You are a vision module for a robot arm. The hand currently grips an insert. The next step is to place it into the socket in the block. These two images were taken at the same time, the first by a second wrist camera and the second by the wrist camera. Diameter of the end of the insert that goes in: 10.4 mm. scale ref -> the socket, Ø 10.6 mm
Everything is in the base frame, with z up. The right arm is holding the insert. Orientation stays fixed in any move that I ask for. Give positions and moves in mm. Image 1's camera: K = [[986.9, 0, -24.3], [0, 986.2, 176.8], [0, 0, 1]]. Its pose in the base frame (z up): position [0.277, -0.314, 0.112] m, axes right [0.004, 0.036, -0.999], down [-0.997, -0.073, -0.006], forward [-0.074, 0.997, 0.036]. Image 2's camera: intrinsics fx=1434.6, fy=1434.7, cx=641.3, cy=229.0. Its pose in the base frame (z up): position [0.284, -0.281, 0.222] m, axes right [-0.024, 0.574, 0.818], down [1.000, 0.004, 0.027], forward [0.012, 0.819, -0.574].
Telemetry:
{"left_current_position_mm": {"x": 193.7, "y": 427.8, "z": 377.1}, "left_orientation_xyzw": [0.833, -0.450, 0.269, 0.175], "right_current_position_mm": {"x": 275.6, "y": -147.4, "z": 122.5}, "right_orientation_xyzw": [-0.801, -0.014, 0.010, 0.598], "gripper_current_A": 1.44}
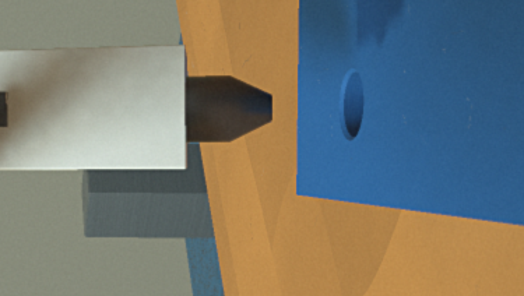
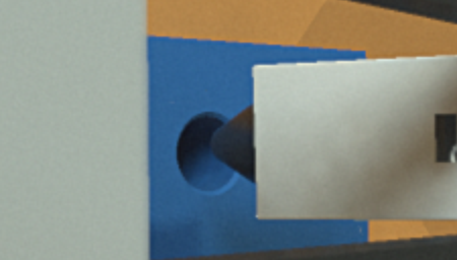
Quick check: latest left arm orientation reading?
[0.833, -0.450, 0.269, 0.175]

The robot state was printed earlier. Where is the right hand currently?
{"x": 275.6, "y": -147.4, "z": 122.5}

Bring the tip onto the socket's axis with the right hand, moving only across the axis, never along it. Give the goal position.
{"x": 276.2, "y": -136.9, "z": 122.5}
